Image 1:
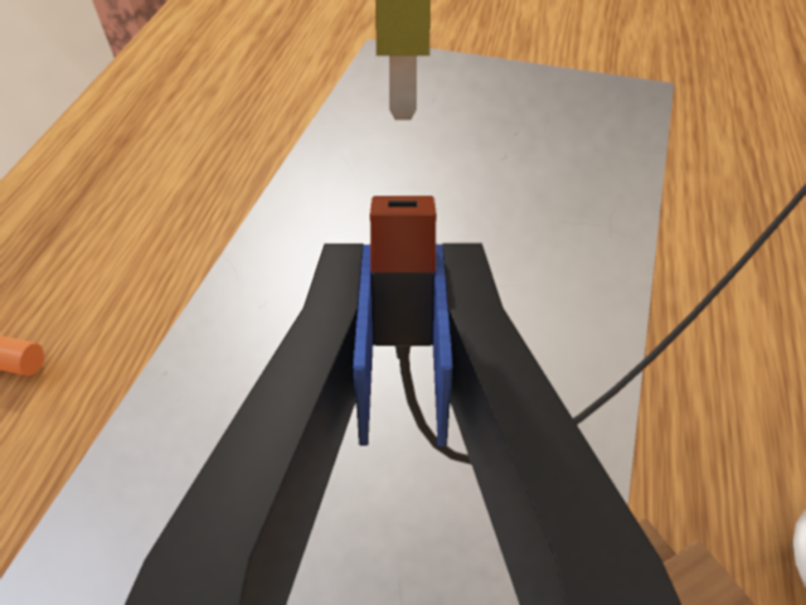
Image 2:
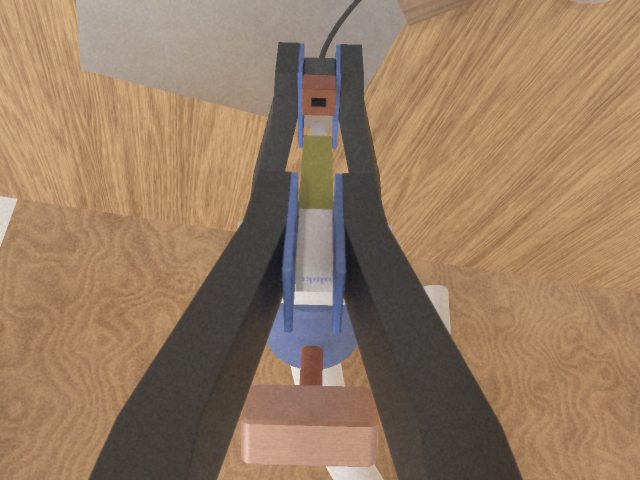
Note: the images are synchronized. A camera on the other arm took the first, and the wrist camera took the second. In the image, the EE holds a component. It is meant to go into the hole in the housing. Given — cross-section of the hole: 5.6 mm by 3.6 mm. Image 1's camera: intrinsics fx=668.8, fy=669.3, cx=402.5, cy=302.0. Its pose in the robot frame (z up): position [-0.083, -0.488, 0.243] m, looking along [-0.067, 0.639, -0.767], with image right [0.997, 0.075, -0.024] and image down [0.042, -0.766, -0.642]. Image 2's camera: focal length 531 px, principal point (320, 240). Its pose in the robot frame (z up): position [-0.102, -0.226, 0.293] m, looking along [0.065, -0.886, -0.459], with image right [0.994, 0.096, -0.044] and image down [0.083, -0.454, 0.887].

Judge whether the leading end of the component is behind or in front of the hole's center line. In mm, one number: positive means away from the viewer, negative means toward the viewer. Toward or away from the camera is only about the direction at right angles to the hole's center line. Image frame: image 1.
0.0
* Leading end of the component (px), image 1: (403, 119)
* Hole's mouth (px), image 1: (403, 203)
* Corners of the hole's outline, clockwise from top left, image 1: (389, 200), (416, 200), (416, 206), (389, 206)
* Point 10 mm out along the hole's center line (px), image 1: (403, 155)
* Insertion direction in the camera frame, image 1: [0.00, 0.88, 0.47]
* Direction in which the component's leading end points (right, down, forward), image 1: [0.00, 0.88, 0.47]
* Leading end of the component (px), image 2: (318, 124)
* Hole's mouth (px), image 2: (318, 102)
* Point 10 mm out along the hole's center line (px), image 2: (318, 114)
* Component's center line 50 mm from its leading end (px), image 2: (315, 206)
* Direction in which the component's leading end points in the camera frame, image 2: [0.01, -0.65, 0.76]
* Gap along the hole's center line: 17.1 mm
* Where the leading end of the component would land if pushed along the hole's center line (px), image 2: (318, 102)
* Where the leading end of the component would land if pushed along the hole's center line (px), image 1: (403, 203)
